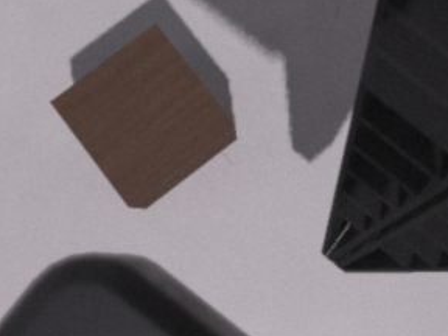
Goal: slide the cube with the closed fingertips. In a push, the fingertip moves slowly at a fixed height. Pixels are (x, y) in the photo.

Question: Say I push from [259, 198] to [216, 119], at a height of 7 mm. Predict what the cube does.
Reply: It slides, and turns counterclockwise by about 35° (seen from above).
